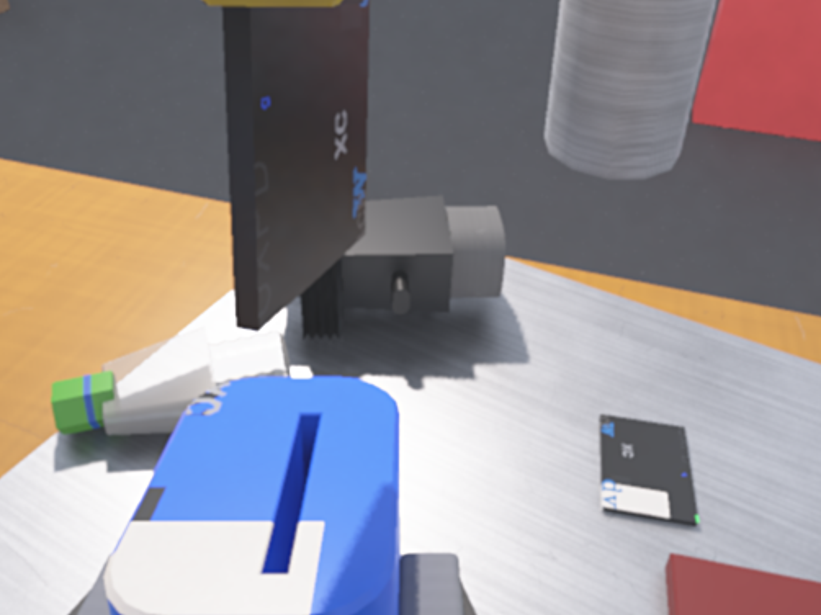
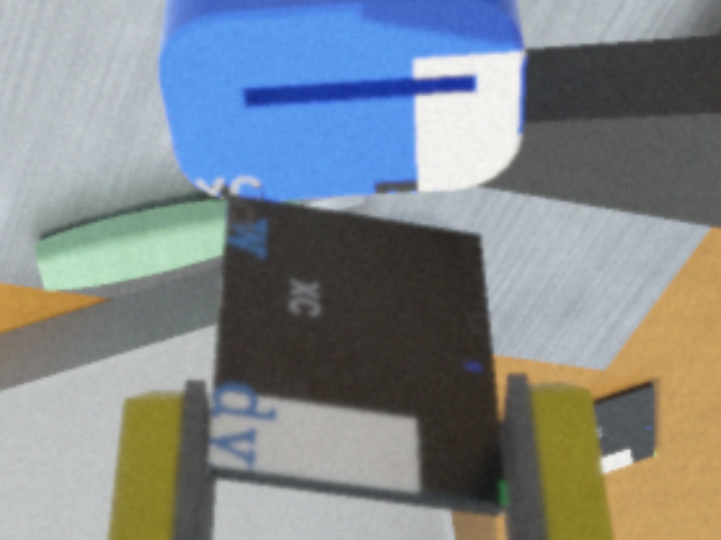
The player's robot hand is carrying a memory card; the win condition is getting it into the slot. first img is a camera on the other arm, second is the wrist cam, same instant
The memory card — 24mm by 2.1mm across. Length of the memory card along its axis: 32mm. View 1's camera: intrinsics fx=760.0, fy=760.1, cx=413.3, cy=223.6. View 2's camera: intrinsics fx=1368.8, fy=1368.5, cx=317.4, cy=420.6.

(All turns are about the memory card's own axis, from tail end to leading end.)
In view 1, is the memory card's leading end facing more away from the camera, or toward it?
away
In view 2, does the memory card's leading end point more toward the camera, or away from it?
away
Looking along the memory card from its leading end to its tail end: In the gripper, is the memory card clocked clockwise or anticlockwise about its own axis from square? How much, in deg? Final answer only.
14° anticlockwise
